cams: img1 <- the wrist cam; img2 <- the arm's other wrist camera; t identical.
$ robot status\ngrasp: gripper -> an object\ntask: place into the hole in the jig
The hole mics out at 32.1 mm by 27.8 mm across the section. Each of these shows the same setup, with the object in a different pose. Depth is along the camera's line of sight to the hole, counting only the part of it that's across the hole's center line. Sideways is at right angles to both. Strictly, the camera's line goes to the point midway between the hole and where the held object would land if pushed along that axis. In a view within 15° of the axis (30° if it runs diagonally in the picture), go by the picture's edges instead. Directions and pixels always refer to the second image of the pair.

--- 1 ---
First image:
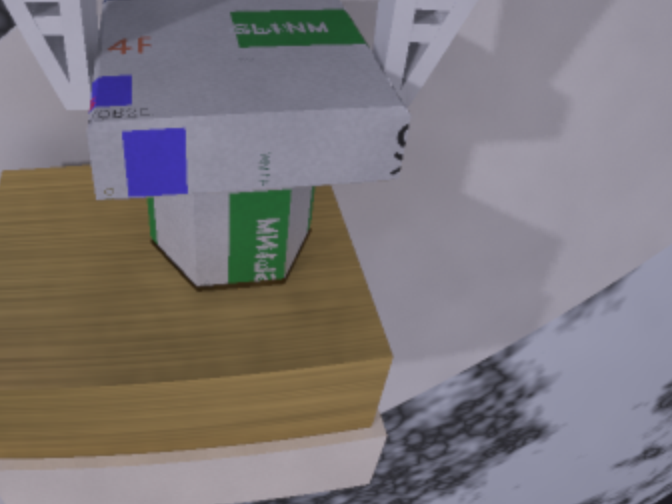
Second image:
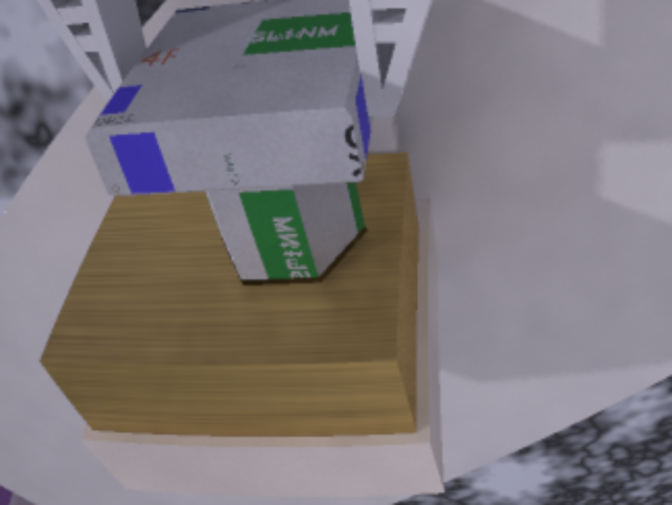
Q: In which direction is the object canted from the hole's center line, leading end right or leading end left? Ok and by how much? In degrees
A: left, 0.1°

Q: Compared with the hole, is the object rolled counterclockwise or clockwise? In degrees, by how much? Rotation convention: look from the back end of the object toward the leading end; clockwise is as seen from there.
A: 0.0°
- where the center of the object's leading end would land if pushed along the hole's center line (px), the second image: (292, 234)

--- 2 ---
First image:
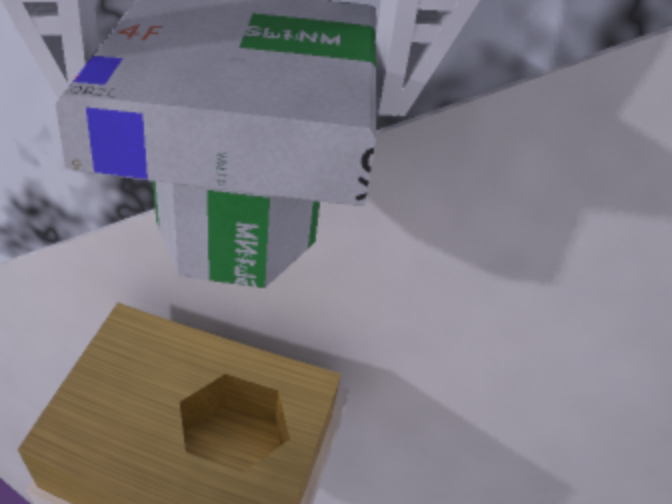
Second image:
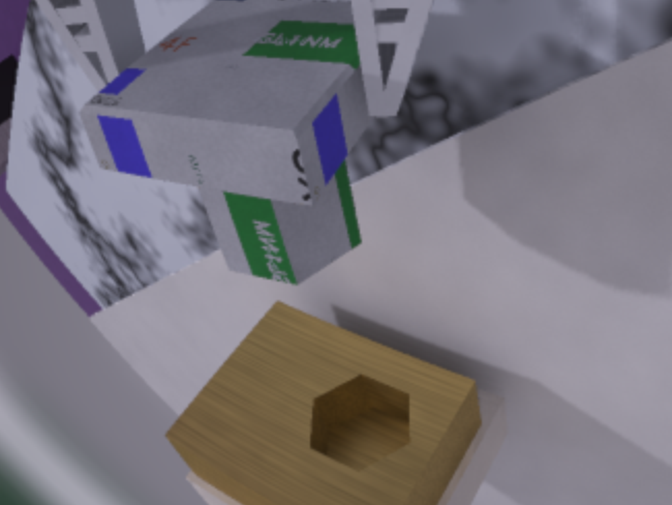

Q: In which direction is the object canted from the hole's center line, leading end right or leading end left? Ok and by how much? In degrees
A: left, 0.4°

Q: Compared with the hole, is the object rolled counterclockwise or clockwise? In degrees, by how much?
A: counterclockwise, 11.8°
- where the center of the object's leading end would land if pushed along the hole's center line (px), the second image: (359, 420)

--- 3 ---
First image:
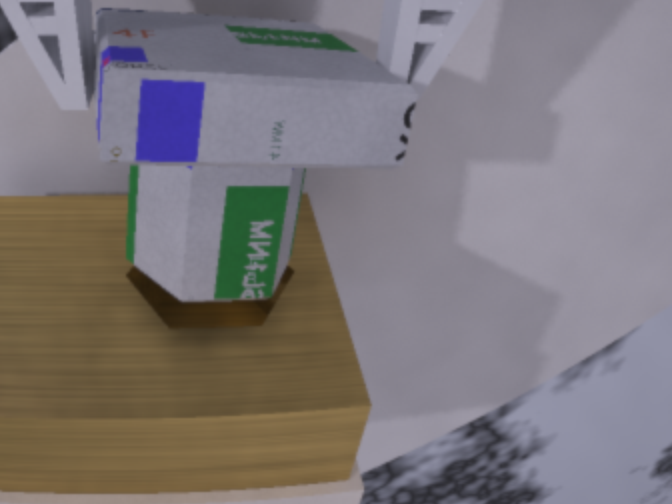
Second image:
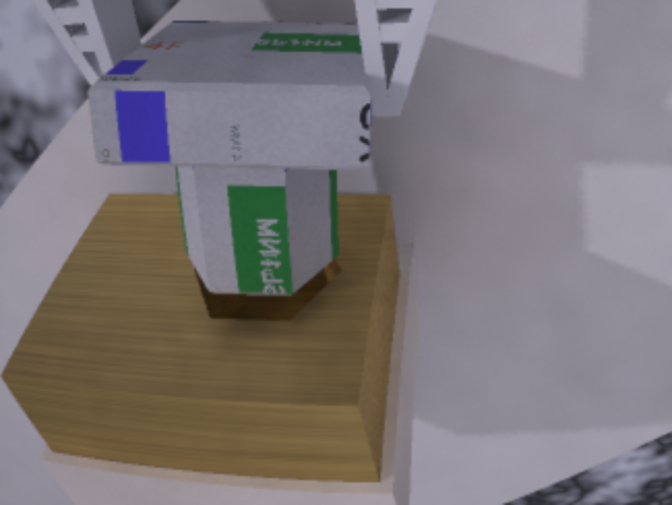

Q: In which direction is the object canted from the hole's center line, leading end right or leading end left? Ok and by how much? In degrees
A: left, 8.3°

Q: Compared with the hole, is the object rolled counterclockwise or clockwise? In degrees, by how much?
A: counterclockwise, 7.3°
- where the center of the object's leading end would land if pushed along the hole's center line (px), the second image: (264, 269)

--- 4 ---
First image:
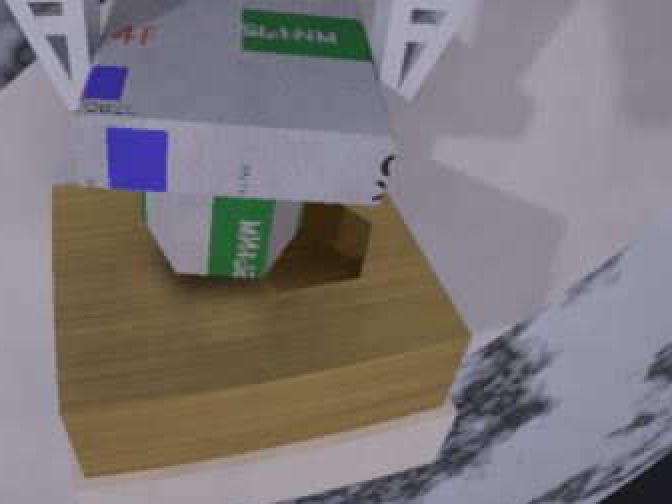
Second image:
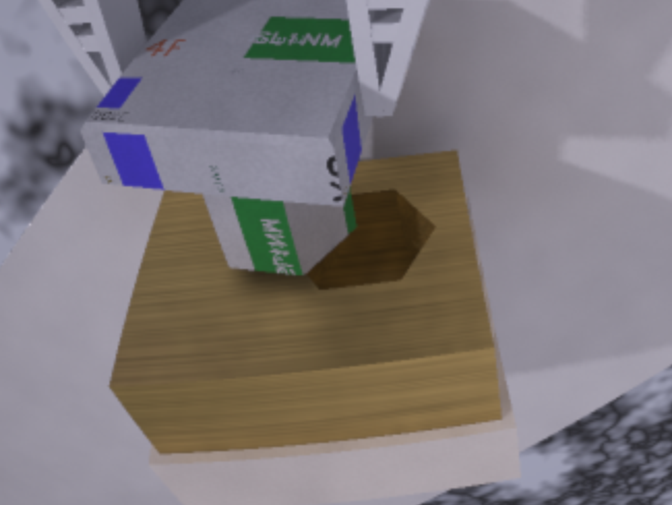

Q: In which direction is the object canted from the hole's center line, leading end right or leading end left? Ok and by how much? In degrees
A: left, 1.7°

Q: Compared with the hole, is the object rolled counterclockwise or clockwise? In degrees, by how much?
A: clockwise, 12.6°
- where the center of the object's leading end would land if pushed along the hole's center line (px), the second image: (288, 234)

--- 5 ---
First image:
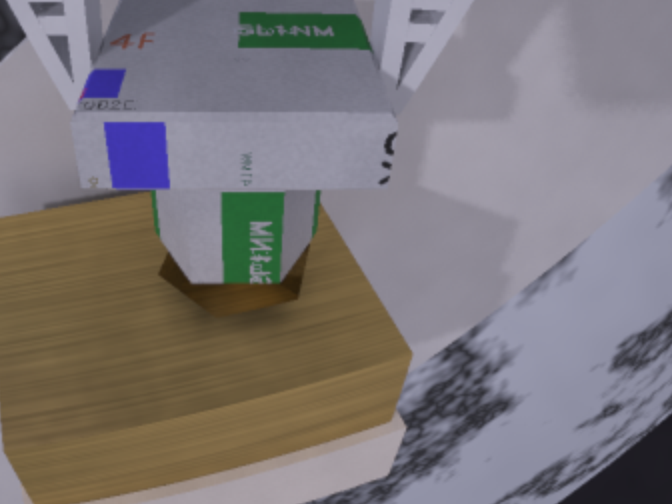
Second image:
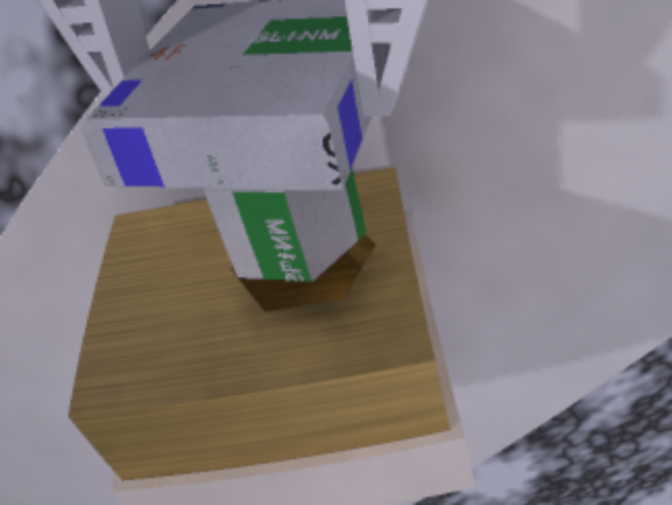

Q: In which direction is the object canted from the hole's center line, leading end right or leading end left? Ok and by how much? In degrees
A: right, 0.6°

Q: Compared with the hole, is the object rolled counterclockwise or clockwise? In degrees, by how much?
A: clockwise, 17.1°
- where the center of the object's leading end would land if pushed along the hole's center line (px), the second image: (302, 257)

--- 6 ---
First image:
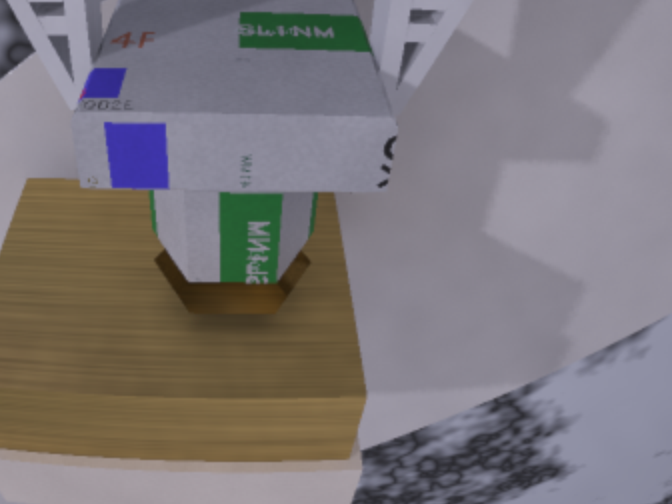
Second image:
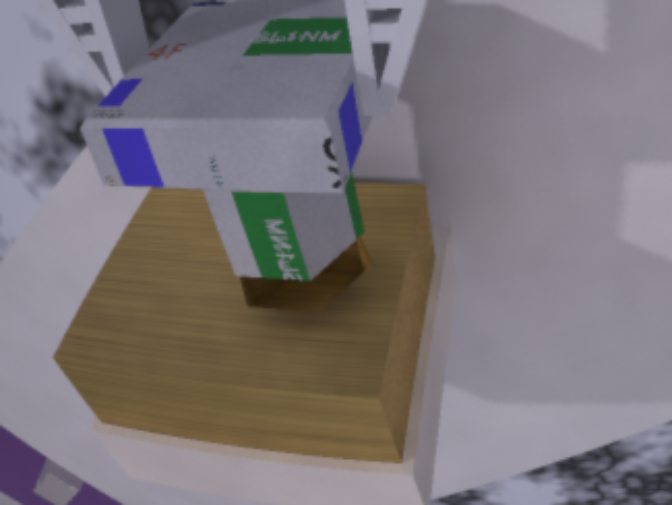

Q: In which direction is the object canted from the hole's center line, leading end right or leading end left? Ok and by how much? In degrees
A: 0.0°

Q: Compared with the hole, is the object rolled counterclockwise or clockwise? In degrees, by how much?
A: 0.0°
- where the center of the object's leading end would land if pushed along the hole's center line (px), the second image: (301, 259)
